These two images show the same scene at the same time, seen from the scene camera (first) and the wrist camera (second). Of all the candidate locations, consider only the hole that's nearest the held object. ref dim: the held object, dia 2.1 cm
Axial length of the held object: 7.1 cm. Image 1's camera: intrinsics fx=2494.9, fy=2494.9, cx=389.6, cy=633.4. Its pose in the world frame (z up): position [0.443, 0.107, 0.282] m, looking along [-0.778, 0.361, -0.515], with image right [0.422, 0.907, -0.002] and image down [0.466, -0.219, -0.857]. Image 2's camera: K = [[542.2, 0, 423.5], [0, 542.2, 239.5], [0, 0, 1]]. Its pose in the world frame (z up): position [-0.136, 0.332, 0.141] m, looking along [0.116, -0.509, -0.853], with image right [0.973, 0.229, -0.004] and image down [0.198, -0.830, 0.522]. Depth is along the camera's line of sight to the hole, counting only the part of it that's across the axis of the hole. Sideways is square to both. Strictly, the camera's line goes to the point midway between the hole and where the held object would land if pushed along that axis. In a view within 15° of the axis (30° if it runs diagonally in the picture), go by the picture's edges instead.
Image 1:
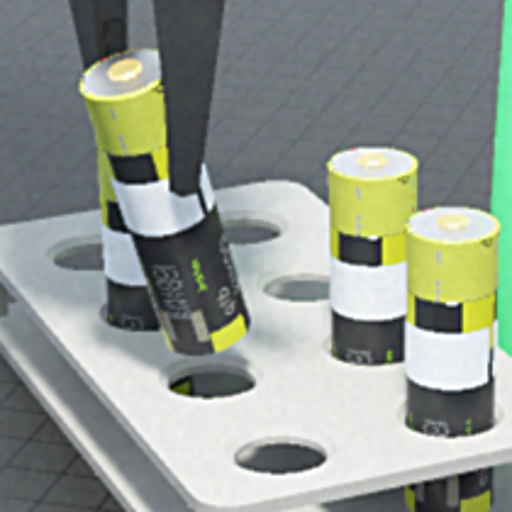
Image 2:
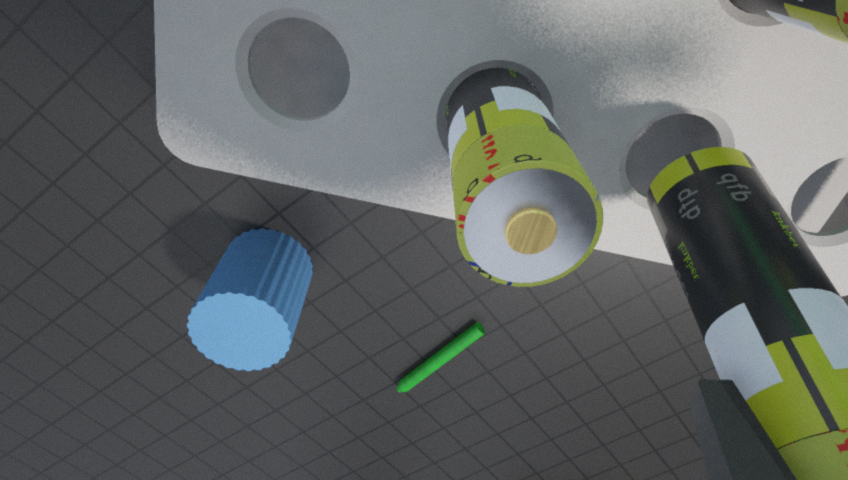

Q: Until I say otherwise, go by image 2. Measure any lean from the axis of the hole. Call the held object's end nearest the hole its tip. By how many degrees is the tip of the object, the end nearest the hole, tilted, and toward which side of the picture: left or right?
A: 12° to the right
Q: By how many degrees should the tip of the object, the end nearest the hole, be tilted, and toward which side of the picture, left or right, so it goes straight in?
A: 12° to the left
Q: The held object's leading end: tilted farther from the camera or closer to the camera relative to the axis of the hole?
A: closer
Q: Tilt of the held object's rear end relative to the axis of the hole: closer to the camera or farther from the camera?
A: farther
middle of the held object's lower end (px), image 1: (208, 330)
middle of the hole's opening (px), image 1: (211, 376)
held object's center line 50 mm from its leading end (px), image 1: (150, 150)
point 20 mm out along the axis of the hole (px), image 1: (207, 299)
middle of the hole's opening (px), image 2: (676, 162)
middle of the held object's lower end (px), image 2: (699, 186)
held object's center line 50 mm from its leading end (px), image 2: (820, 417)
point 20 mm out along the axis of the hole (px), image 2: (716, 203)
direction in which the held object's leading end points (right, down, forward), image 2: [-0.01, -0.74, 0.67]
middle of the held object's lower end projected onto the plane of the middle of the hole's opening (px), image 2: (676, 162)
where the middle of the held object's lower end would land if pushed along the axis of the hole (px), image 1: (210, 376)
